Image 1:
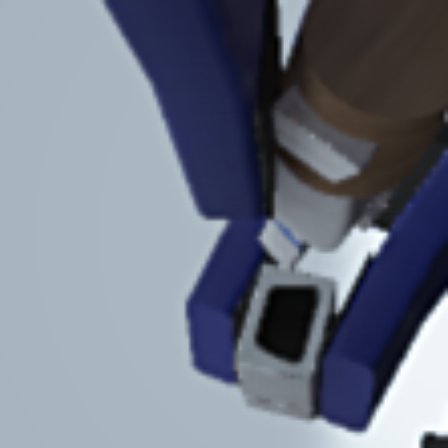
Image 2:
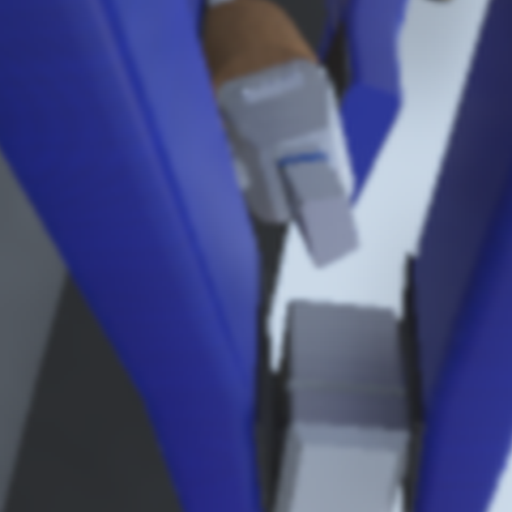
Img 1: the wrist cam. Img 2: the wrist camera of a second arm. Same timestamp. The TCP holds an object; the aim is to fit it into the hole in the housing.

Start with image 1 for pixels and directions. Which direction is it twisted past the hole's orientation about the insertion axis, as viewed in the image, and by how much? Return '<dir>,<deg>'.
clockwise,19.6
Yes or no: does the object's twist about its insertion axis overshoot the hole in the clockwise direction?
Yes
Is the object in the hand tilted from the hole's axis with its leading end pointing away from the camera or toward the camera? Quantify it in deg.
away, 4.9°
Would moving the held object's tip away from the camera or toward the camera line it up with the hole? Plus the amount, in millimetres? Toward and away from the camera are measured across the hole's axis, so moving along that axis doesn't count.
toward, 6.7 mm
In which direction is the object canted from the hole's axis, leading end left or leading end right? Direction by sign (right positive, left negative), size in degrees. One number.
-13.7
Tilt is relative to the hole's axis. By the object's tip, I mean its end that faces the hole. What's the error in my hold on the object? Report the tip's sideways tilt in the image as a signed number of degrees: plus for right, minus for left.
-13.7°
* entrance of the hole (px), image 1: (286, 320)
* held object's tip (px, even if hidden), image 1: (294, 231)
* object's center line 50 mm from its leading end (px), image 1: (381, 60)
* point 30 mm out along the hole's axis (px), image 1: (277, 239)
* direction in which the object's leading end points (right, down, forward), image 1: [-0.27, 0.41, 0.87]
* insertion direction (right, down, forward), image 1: [-0.02, 0.47, 0.88]
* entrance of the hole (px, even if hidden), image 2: (331, 360)
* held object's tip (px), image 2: (332, 230)
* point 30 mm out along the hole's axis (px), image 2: (323, 229)
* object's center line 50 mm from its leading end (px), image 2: (247, 67)
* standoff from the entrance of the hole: 19.3 mm
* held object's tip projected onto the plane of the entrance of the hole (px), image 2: (338, 317)
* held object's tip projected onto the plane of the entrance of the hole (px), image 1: (298, 284)
